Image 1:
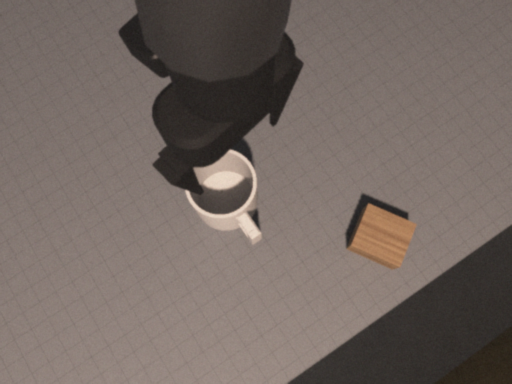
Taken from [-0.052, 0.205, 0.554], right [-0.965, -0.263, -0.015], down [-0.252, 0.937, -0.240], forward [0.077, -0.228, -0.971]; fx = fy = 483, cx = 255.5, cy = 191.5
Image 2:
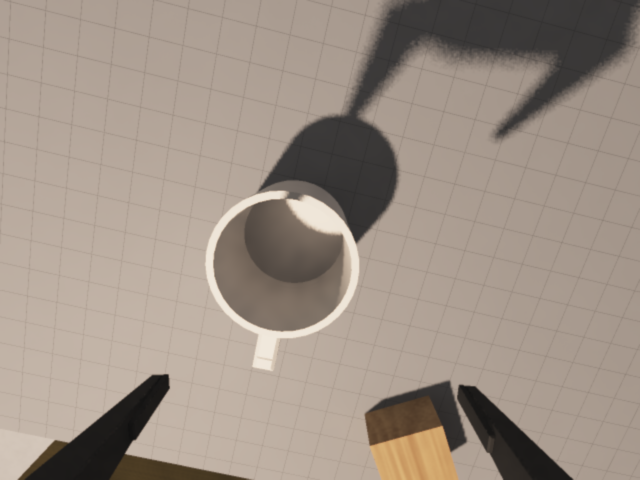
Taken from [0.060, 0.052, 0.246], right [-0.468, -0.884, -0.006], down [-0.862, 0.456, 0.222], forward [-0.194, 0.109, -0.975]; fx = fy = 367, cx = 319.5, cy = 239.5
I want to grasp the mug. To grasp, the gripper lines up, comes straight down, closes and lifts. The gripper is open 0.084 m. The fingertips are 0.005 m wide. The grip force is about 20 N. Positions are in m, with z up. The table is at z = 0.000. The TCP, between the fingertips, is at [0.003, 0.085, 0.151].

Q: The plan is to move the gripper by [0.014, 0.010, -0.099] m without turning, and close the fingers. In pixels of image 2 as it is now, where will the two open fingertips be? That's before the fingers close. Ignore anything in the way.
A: [213, 260] and [365, 266]

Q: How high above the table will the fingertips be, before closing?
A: 0.052 m

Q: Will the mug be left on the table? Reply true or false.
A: false
